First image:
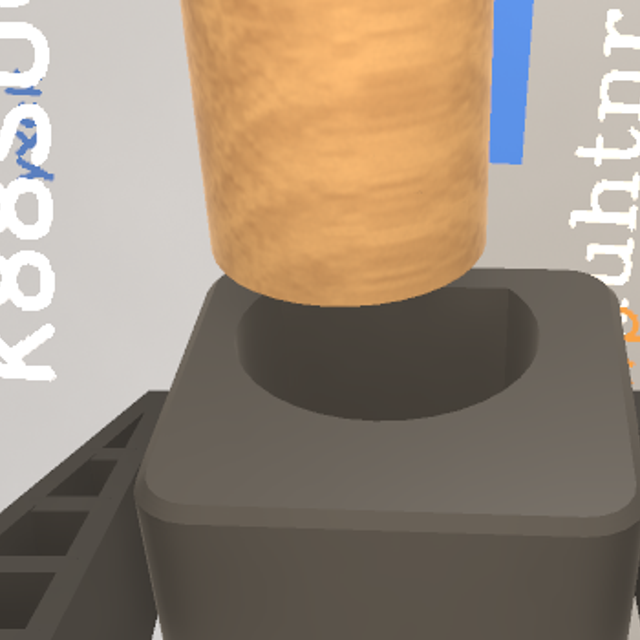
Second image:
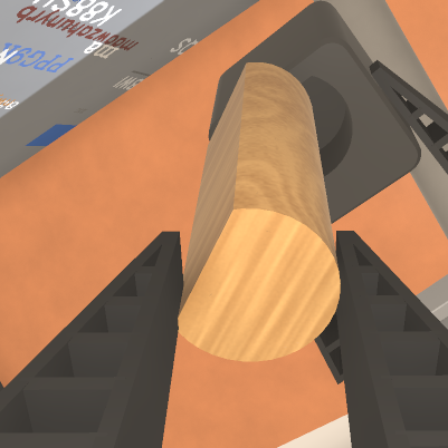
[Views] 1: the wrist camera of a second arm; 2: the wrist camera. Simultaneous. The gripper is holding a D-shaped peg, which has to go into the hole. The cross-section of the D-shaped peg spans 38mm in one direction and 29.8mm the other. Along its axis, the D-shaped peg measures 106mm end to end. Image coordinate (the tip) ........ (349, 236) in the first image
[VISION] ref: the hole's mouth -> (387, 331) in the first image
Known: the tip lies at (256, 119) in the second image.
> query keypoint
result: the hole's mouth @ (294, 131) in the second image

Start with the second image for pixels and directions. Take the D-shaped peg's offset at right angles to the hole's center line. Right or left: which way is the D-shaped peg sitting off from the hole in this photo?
left
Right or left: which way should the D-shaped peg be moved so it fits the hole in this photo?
right
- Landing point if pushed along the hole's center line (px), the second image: (256, 112)
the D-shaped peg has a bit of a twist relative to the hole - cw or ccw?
ccw
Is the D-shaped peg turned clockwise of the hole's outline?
No.
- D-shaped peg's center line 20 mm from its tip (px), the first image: (342, 95)
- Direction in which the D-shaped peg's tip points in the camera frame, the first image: [0.01, 0.79, 0.62]
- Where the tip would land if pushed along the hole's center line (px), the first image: (351, 280)
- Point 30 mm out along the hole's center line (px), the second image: (297, 165)
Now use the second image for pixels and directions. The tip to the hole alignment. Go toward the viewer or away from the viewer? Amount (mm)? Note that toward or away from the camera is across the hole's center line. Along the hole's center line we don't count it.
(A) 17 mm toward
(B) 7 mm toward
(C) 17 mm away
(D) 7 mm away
D
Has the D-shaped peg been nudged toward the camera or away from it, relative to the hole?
Toward it
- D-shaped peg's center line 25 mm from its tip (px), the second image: (255, 147)
